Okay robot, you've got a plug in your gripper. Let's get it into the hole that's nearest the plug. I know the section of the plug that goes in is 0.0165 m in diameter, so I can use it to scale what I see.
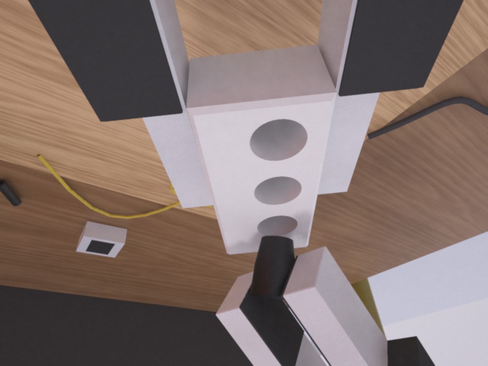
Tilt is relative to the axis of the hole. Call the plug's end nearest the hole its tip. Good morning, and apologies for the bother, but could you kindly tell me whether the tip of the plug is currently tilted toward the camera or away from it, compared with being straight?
Toward
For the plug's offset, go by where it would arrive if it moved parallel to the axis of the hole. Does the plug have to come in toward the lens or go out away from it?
in
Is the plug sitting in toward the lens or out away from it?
out
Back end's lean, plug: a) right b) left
b
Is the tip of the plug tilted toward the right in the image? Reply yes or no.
yes
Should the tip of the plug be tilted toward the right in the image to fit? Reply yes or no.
no
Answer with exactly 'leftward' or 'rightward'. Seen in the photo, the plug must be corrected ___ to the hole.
rightward
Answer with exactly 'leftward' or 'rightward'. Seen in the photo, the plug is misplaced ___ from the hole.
leftward
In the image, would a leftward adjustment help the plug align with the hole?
No
